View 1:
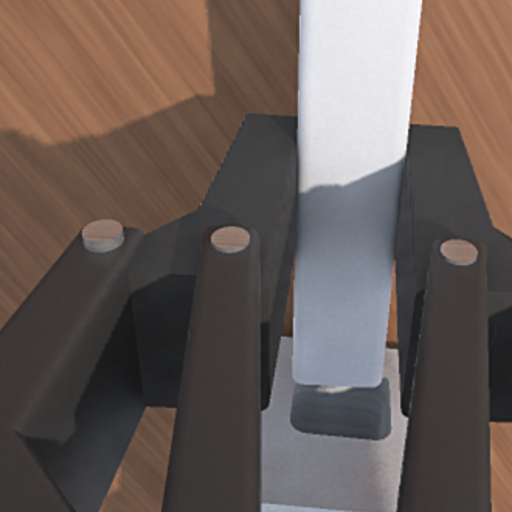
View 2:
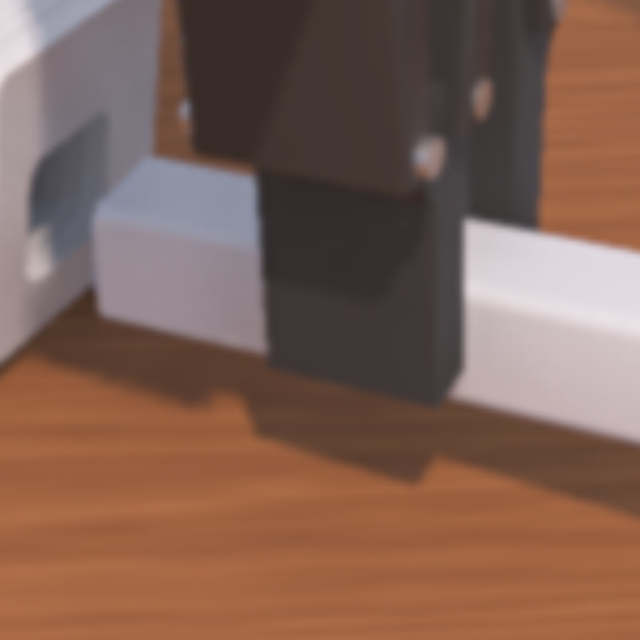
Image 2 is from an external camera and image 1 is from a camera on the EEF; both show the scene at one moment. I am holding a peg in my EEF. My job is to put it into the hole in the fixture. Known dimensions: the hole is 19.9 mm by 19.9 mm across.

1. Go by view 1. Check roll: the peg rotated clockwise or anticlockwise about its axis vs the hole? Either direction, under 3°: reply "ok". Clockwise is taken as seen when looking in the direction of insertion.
ok

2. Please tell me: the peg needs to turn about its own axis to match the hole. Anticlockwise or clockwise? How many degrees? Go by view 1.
0°

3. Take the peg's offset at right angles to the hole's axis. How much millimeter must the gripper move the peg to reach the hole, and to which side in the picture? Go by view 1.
2.2 mm to the right

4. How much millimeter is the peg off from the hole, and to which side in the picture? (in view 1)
2.2 mm to the left

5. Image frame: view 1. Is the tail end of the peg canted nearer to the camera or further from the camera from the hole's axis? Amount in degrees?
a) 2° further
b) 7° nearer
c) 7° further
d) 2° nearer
b

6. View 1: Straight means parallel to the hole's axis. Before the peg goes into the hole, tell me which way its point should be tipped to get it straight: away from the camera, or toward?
Toward

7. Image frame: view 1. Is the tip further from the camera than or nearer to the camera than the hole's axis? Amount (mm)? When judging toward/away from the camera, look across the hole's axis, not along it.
3.9 mm further

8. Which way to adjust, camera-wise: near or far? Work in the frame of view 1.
Near.

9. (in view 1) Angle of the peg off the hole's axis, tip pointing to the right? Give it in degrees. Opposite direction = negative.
4

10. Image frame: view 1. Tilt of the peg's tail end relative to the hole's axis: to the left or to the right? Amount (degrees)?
4° left

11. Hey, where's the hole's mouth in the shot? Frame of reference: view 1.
(341,400)

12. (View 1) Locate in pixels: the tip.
(338,355)

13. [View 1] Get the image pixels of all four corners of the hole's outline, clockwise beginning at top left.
(297,362), (389,372), (392,442), (287,431)

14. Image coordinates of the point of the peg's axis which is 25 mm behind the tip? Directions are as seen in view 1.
(344,256)

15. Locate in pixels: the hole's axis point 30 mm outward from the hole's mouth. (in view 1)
(363,274)

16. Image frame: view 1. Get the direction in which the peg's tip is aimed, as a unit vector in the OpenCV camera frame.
[-0.08, 0.87, 0.49]

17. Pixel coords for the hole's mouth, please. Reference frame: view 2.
(68,197)

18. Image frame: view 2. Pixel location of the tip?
(122,235)

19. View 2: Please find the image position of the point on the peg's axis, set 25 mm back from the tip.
(291,271)

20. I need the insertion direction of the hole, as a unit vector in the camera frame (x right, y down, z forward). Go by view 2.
[-0.82, -0.31, 0.48]

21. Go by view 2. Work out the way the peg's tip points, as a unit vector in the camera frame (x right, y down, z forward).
[-0.86, -0.17, 0.48]

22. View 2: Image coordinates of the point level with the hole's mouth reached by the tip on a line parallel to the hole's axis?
(75,216)

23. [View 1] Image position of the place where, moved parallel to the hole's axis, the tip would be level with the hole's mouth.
(333,385)
